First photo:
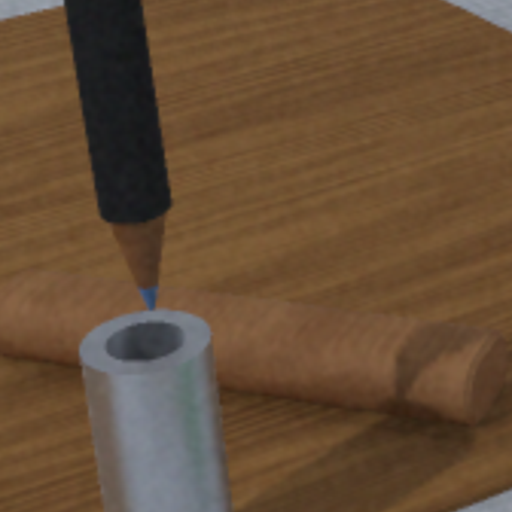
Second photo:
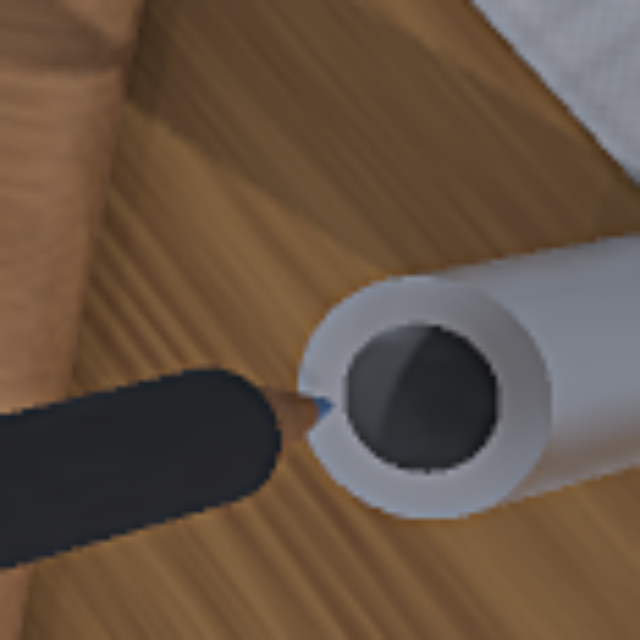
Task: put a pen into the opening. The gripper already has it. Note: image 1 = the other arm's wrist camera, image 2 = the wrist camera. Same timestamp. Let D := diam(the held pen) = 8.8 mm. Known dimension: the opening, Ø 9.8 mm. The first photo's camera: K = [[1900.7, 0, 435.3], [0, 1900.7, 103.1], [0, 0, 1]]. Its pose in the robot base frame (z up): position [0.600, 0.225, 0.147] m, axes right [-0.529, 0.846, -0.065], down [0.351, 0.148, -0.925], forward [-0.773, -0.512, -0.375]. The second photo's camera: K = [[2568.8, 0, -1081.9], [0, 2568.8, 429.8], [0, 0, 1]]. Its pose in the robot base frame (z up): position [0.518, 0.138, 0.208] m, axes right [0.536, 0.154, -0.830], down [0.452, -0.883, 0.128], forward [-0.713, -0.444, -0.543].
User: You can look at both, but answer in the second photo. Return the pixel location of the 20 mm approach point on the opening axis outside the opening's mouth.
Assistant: (251, 438)
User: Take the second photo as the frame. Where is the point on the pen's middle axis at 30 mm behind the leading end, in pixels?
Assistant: (61, 476)
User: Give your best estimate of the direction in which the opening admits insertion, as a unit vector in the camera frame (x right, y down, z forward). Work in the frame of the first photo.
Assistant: [0.07, 0.92, 0.38]
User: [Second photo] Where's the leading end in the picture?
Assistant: (326, 405)
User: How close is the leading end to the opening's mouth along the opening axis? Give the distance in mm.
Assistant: 2 mm
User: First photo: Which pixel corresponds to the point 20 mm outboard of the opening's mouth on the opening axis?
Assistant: (124, 191)
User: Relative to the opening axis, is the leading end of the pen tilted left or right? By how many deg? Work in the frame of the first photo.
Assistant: Right, 1 degree
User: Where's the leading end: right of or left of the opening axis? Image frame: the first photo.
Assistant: Right
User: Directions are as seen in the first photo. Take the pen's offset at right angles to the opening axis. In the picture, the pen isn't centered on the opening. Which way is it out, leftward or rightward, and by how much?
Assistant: Rightward, 1 mm
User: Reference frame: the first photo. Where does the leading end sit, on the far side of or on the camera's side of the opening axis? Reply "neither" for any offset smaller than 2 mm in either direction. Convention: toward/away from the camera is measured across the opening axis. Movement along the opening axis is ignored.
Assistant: Far side
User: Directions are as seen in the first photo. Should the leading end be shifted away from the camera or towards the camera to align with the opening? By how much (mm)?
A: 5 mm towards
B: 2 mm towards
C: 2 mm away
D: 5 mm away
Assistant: A
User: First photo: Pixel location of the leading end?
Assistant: (151, 308)
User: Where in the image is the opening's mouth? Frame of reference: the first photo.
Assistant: (145, 341)
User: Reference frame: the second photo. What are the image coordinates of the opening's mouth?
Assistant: (420, 398)
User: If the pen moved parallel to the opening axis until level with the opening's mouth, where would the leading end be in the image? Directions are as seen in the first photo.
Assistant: (153, 320)
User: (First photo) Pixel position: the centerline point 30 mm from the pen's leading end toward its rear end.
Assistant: (115, 83)
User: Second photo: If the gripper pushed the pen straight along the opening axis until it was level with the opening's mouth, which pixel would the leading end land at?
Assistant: (340, 401)
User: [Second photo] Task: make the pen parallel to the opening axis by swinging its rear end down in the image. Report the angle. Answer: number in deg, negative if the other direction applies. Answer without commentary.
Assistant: -1
